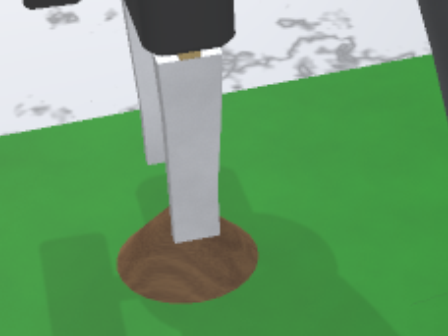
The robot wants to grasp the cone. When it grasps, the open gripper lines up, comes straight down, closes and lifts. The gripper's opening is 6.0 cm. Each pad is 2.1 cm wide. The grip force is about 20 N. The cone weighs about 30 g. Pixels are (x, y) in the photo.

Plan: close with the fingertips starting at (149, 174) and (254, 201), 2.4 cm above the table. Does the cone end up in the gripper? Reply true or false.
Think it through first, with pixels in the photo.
Way in: clear.
Between the pads: nothing. They close 0.3 cm to the side of it.
Answer: false
